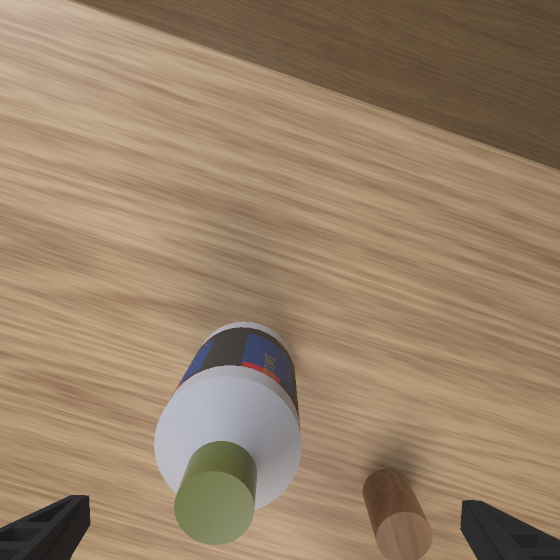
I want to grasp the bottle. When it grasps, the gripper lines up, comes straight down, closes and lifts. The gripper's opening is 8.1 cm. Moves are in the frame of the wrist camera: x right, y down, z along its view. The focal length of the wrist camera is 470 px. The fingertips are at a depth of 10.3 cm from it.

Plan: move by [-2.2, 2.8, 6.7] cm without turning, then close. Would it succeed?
Yes.

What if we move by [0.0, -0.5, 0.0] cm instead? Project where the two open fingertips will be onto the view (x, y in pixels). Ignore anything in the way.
[90, 488] and [460, 493]

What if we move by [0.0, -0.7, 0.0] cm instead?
[90, 477] and [460, 482]

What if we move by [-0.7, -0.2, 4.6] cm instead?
[127, 432] and [383, 435]

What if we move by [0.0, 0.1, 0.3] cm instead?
[94, 510] and [456, 515]

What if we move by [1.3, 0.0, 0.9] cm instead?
[159, 491] and [501, 496]

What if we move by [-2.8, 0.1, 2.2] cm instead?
[16, 472] and [321, 476]
